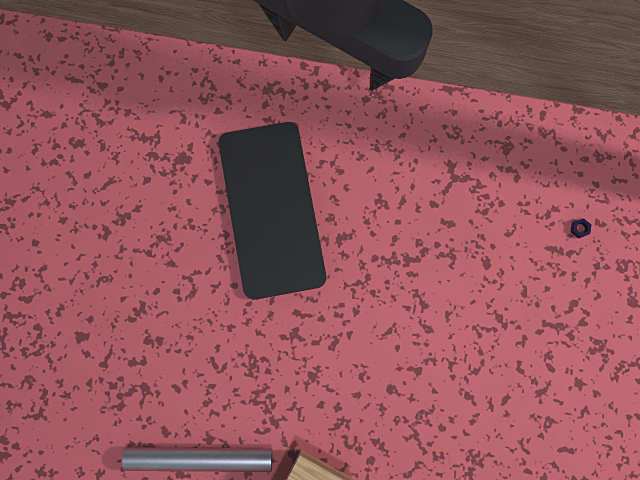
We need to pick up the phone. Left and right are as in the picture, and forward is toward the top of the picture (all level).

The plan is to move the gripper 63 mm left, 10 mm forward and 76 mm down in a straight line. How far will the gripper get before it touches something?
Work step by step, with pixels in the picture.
Path of the gripper's tip: (332, 57) to (263, 82)
Height above the table: 118 mm to 42 mm
Nothing is in the way.
Answer: All the way
